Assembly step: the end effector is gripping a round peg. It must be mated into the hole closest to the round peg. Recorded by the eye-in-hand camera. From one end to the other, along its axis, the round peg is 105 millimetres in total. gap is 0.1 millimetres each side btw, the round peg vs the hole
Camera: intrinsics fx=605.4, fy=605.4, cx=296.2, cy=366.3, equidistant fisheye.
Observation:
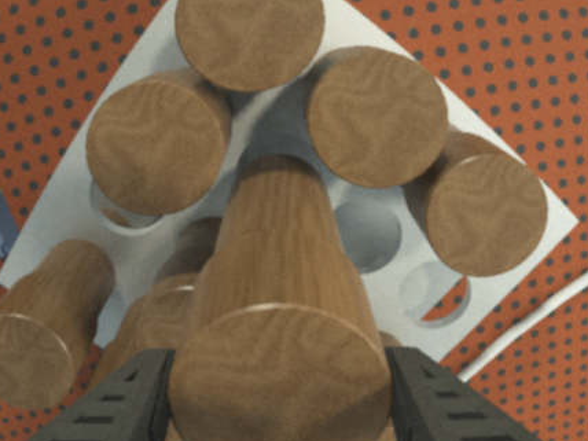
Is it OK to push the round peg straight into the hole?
Yes. It's lined up and straight, so slide it straight in.
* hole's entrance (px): x=278, y=174
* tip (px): x=278, y=201
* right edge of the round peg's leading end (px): x=328, y=201
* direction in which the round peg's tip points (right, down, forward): [-0.03, -0.54, 0.84]
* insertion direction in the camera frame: [-0.03, -0.54, 0.84]
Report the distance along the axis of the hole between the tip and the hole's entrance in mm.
Can't tell exactly when looking along the axis: roughly 27 to 50 mm. A side view would settle it.
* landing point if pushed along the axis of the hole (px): x=278, y=174
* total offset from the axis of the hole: 0.0 mm
